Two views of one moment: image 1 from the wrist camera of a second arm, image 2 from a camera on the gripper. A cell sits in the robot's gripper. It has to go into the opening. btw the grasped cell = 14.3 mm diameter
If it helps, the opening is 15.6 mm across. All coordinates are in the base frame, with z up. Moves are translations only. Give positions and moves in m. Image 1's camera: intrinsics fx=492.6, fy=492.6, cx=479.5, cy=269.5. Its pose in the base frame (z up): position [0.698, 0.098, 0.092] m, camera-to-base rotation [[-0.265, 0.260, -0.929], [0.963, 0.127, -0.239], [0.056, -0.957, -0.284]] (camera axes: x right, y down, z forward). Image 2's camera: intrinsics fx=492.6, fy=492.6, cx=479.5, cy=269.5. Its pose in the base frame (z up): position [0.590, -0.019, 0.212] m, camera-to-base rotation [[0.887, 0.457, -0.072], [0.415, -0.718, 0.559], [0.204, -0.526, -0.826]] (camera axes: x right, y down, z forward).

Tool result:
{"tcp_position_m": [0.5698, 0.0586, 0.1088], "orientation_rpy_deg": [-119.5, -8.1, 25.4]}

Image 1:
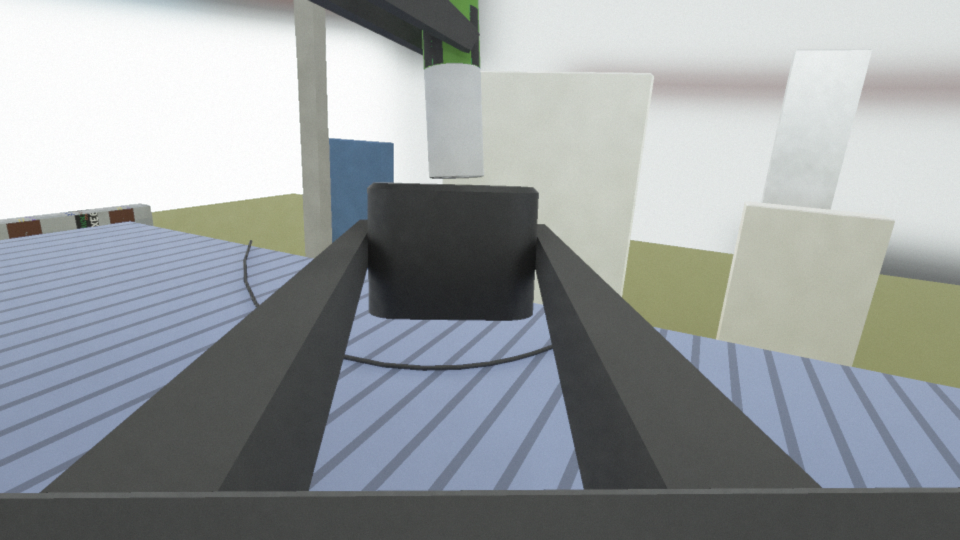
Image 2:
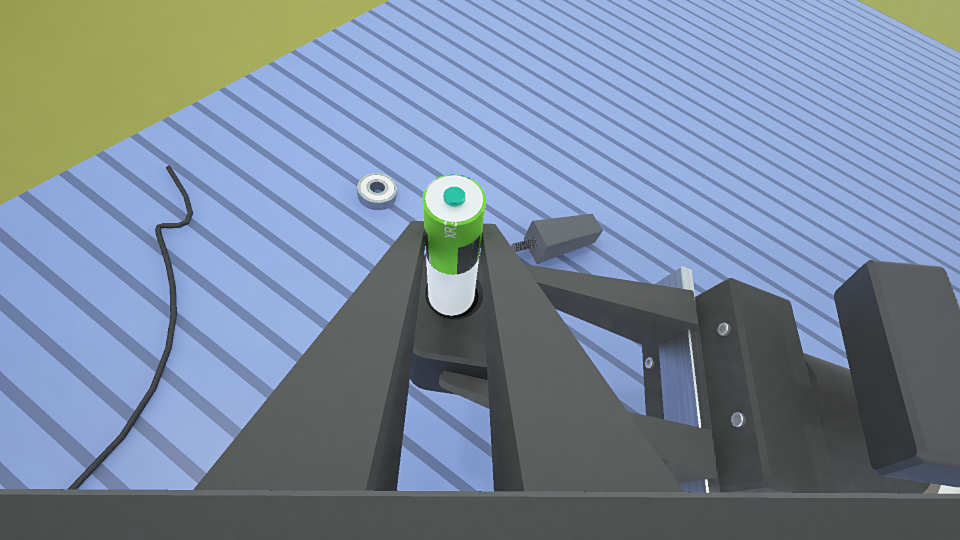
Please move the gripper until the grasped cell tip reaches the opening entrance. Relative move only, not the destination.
[0.0004, 0.0019, -0.0015]
